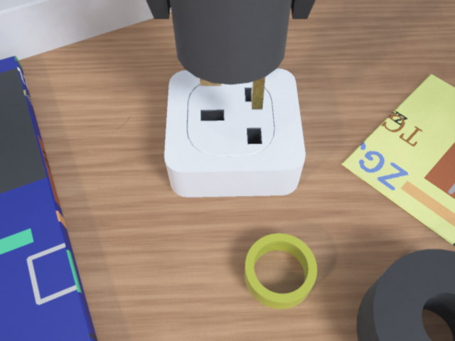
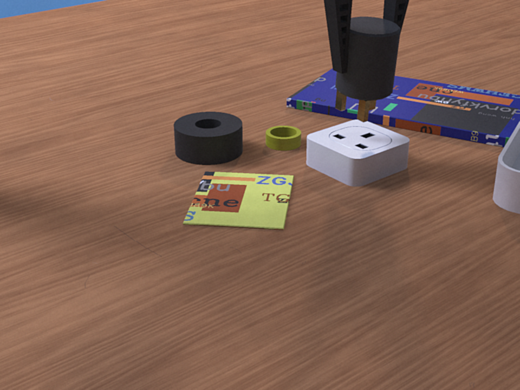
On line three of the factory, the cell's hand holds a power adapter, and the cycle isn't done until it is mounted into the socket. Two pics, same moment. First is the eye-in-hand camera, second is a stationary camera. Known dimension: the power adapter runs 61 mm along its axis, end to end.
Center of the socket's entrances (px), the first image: (230, 114)
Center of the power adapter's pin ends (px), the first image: (230, 83)
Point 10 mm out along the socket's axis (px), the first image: (230, 99)
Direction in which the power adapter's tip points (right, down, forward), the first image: [0.00, 0.57, 0.82]
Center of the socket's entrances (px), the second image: (360, 137)
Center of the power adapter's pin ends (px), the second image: (361, 111)
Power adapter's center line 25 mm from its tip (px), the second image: (365, 77)
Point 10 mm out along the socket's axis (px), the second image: (361, 124)
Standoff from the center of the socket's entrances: 19.3 mm
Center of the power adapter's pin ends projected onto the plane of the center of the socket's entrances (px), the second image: (359, 137)
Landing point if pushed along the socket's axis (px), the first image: (230, 115)
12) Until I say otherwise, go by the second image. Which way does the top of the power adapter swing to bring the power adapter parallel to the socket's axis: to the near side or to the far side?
Far side
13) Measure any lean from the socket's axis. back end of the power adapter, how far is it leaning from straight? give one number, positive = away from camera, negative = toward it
-3°
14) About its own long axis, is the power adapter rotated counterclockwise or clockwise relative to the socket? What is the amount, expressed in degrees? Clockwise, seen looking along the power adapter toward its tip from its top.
1 degree clockwise
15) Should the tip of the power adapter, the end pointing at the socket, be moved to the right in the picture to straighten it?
Yes
